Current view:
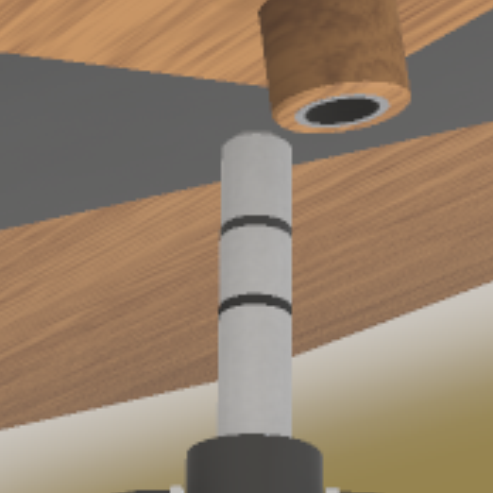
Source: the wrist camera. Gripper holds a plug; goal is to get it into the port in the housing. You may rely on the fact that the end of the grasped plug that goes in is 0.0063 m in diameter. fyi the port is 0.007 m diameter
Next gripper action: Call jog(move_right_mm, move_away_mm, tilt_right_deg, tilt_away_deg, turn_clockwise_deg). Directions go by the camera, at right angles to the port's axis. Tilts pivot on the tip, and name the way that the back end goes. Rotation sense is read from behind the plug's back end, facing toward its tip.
jog(8.0, 0.5, 6, 11, 0)
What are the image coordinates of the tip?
(256, 141)
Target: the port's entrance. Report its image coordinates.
(341, 111)
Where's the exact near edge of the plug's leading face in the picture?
(255, 129)
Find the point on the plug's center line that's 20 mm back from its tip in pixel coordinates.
(255, 345)
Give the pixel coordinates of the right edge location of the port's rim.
(380, 105)
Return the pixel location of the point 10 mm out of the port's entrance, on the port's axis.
(356, 216)
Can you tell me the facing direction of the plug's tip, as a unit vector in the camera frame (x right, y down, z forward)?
[0.02, -0.92, 0.40]
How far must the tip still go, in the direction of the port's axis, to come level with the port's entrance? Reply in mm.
1.9 mm
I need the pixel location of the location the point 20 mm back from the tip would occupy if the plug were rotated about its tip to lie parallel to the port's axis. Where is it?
(284, 356)
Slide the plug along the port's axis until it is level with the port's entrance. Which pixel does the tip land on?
(254, 121)
